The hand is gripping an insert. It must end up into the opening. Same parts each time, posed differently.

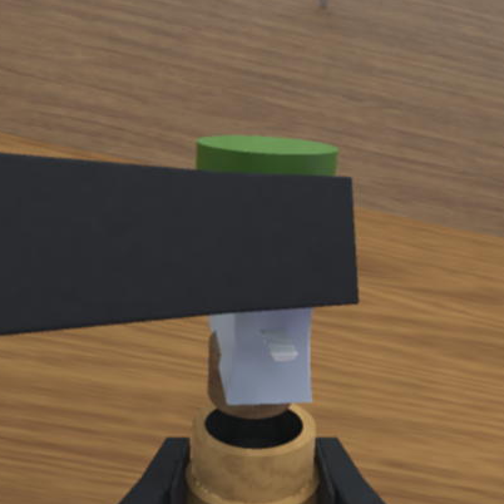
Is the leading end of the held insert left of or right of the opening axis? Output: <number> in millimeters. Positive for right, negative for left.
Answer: -1

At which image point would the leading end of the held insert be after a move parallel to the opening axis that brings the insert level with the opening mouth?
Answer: [250, 419]

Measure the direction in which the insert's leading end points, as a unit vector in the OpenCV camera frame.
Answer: [-0.06, 0.91, 0.42]

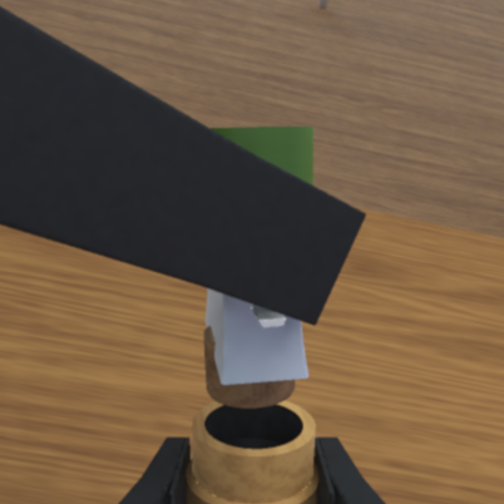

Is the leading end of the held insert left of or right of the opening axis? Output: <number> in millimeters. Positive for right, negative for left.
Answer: -1

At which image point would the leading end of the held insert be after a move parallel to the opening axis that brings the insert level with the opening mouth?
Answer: [250, 423]

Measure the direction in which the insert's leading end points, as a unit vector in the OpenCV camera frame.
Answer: [0.02, 0.95, 0.32]

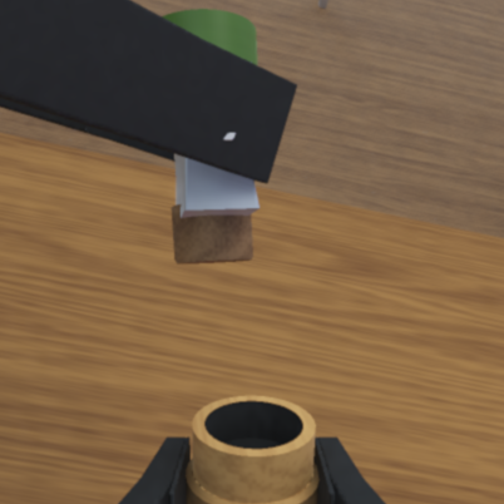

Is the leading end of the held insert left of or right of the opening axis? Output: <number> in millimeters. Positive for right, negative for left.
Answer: -9

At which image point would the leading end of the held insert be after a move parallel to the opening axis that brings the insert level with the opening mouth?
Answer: [214, 374]

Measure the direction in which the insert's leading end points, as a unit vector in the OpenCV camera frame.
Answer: [0.05, 0.99, 0.10]

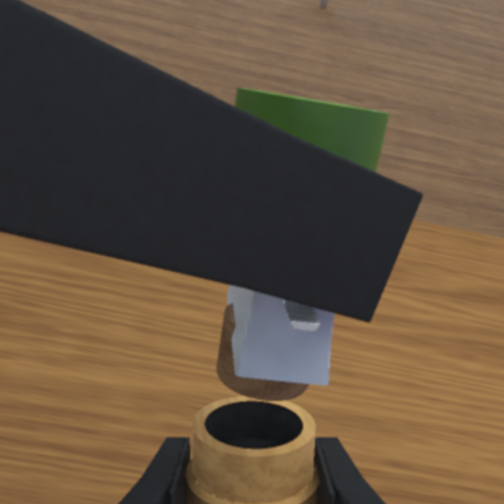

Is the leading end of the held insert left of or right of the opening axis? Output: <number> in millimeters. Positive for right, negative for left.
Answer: 1

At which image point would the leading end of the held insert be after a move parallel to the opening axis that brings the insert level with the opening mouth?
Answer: [260, 436]

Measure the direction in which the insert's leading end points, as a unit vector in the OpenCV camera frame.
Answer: [-0.15, 0.90, 0.40]
